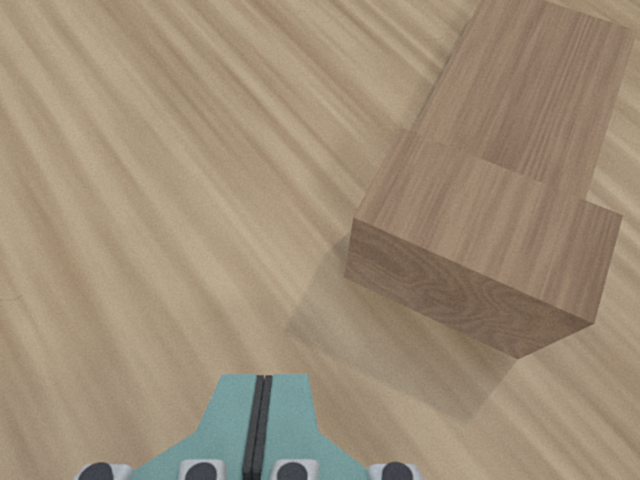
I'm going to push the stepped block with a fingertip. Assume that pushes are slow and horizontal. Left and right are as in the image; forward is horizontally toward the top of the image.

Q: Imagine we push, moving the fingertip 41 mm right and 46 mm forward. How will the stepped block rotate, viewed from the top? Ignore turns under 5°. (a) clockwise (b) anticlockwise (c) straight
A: c
